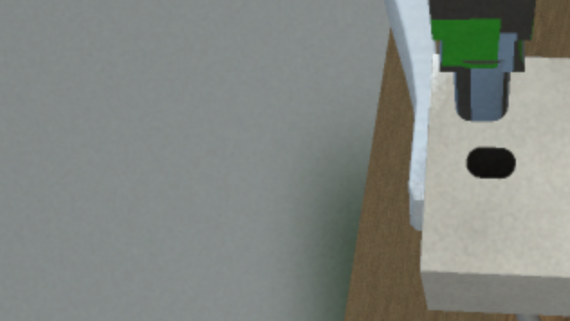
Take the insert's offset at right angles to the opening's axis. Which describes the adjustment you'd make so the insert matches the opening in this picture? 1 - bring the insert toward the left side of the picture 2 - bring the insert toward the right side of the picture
2
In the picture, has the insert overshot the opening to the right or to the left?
It has overshot to the left.
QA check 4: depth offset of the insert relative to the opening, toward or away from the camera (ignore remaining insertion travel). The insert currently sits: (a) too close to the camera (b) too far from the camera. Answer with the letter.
b
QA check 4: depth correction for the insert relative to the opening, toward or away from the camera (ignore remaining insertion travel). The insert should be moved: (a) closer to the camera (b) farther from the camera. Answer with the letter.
a
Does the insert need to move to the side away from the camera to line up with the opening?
No
